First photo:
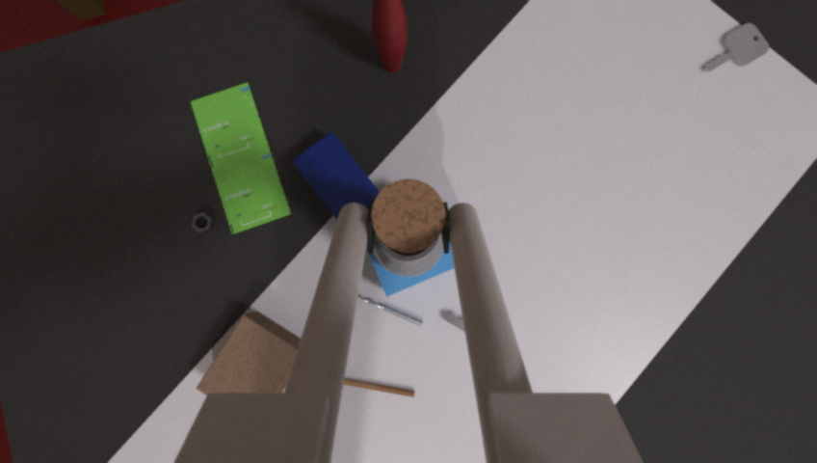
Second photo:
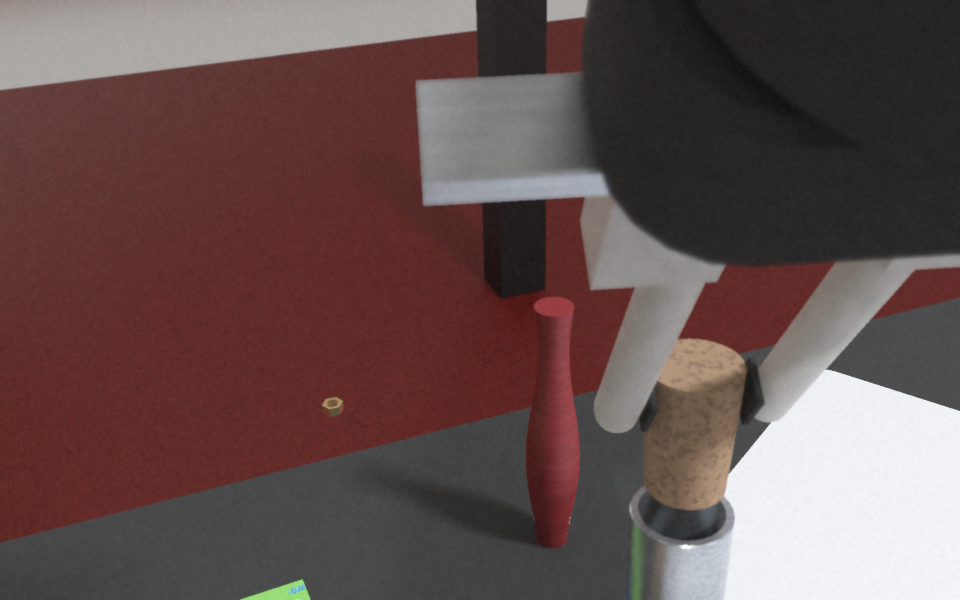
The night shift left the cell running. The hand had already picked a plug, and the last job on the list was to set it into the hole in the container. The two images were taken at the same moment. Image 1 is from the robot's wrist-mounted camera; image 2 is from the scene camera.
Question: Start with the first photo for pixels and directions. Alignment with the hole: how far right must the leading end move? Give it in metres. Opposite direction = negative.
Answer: -0.0001
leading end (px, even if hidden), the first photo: x=408, y=227
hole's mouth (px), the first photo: x=408, y=229
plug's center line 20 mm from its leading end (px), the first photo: x=408, y=220
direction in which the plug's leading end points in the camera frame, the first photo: [0.00, 0.09, 1.00]
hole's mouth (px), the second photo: x=681, y=510
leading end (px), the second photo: x=684, y=482
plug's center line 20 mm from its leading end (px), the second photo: x=690, y=415
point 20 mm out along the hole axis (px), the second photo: x=687, y=445
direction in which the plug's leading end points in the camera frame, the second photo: [0.03, 0.87, 0.49]
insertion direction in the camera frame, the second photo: [0.03, 0.87, 0.49]
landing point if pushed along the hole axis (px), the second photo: x=682, y=509
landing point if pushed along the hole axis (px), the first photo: x=408, y=229

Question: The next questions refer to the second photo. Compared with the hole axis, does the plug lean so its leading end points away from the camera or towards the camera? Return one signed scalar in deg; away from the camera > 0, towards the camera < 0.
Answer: 0
